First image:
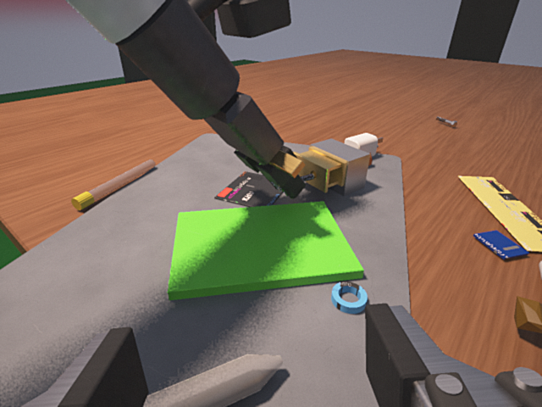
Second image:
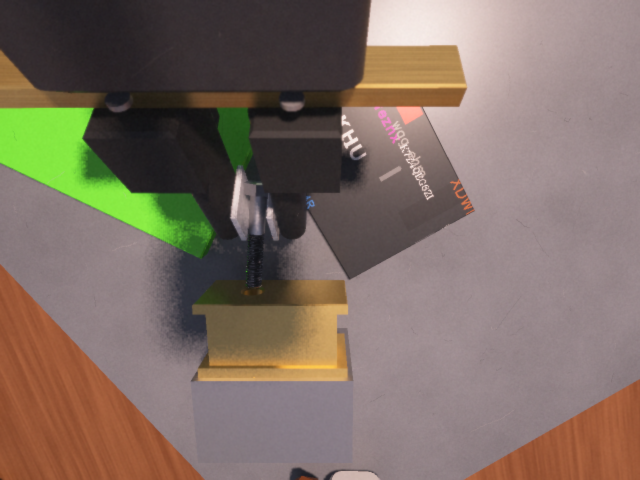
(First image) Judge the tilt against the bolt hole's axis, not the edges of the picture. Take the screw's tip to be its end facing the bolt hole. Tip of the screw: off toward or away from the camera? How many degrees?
Toward, 4.7°
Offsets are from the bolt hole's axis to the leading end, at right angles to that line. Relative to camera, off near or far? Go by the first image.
Far
